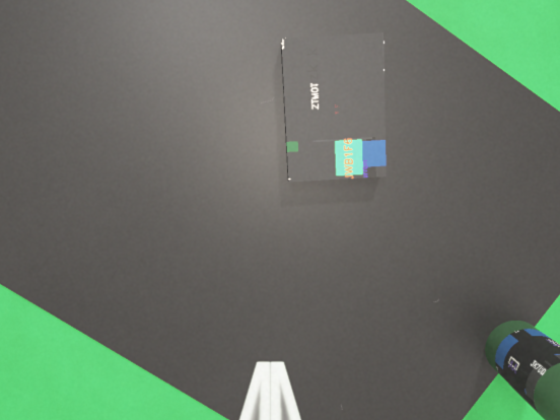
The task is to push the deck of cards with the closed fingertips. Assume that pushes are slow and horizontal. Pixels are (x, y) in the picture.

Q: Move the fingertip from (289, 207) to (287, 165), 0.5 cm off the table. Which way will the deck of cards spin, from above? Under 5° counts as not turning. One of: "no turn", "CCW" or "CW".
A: CW
